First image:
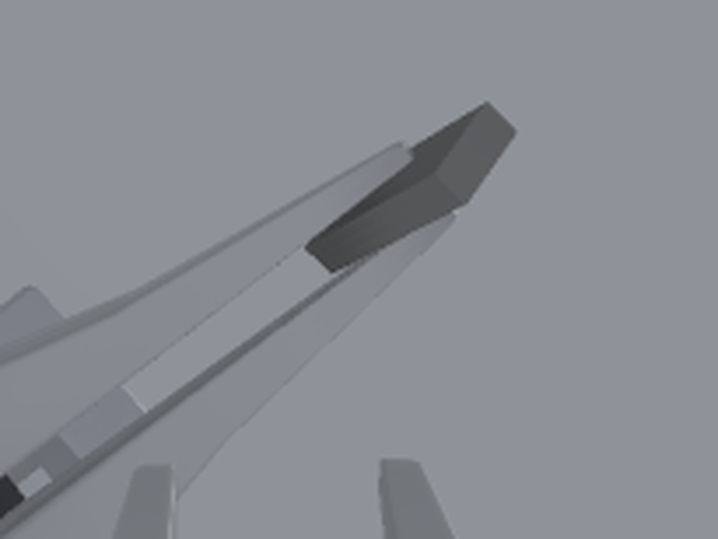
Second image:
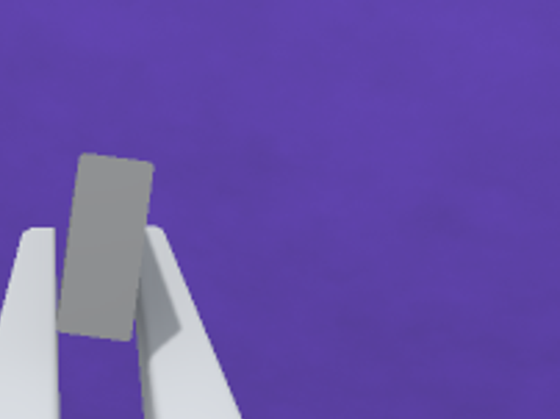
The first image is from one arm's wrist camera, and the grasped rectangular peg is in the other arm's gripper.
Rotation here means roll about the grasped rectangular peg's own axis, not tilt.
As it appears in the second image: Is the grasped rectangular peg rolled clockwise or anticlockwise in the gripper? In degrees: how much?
Clockwise, 9°
